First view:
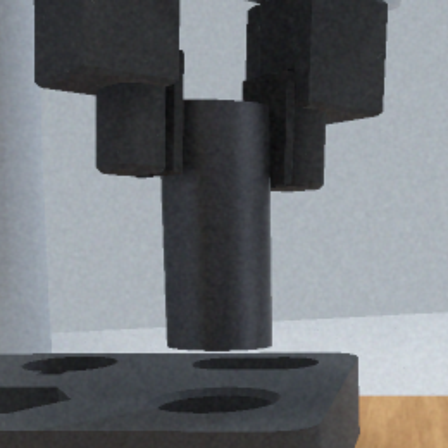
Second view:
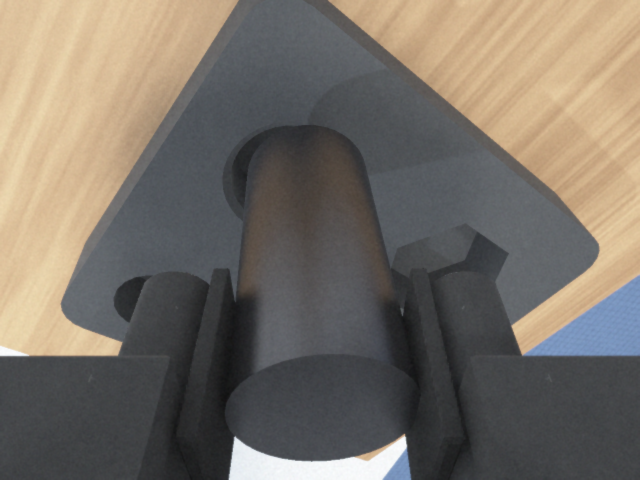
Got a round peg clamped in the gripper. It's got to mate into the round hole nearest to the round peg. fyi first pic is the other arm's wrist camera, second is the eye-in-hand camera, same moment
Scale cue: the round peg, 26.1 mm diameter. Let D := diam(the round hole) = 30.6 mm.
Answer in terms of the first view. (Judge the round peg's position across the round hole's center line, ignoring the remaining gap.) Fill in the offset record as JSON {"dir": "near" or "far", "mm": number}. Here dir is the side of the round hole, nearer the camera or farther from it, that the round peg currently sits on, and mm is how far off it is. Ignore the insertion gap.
{"dir": "near", "mm": 11.2}

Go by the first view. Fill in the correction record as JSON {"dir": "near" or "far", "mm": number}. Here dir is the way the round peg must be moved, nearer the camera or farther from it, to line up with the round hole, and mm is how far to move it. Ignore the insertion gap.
{"dir": "far", "mm": 11.2}

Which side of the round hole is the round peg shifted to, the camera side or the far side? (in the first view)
The camera side, 11.2 mm.

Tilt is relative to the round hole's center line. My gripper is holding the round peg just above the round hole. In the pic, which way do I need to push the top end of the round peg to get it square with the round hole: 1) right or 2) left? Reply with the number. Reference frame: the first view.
2

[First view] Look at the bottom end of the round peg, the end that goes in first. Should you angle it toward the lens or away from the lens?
away

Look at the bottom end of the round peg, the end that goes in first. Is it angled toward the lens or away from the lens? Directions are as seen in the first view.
toward

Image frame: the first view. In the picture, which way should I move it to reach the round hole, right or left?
left

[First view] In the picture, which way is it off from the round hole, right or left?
right
